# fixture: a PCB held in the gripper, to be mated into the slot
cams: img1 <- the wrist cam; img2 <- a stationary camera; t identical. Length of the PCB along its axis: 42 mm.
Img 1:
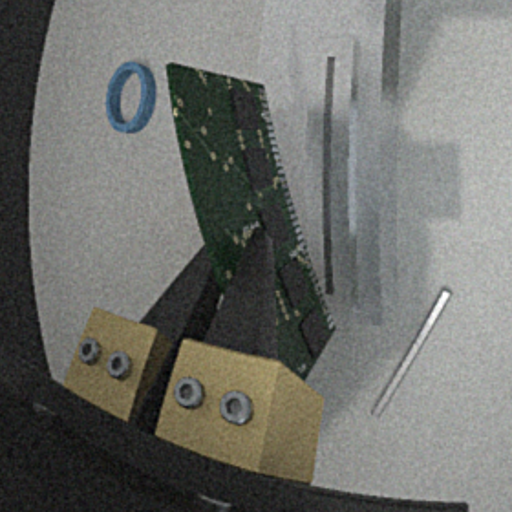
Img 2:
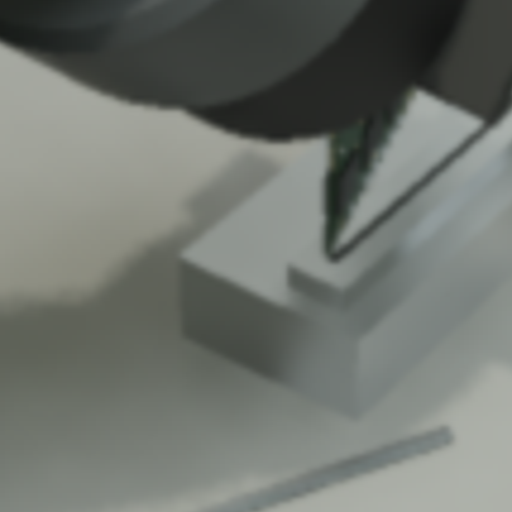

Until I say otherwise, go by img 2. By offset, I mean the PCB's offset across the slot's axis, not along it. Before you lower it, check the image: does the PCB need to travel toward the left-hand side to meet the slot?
No
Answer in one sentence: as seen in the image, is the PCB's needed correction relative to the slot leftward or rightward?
Its needed correction is rightward.
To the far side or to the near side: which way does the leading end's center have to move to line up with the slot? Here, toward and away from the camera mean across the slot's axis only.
far side
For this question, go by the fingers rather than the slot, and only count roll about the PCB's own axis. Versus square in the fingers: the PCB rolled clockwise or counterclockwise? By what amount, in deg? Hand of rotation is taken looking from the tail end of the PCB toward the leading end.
15 deg counterclockwise
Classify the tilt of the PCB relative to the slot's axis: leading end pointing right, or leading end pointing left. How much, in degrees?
2 deg left
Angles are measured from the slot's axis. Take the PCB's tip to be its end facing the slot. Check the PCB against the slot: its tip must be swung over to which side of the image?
Right
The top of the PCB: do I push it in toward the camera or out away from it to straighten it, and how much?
Out away from the camera, 7 degrees
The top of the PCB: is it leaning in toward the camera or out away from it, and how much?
In toward the camera, 7 degrees
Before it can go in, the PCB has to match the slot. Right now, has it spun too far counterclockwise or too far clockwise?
counterclockwise
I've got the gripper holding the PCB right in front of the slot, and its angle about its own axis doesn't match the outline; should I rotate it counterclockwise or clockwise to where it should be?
Rotate it 15° clockwise.
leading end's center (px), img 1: [293, 211]
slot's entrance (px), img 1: [326, 176]
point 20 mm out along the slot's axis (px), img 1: [295, 179]
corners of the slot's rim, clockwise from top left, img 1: [327, 58], [335, 57], [333, 294], [325, 293]
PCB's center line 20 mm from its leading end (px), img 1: [260, 228]
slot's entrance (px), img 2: [432, 174]
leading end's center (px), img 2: [387, 142]
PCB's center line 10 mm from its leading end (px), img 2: [390, 106]
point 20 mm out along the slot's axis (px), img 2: [435, 96]
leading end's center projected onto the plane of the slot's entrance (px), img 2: [386, 187]
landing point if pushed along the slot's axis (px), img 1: [311, 207]
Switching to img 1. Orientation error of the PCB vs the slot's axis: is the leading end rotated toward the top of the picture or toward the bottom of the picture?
up
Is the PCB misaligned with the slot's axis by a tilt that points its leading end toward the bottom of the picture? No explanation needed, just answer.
no
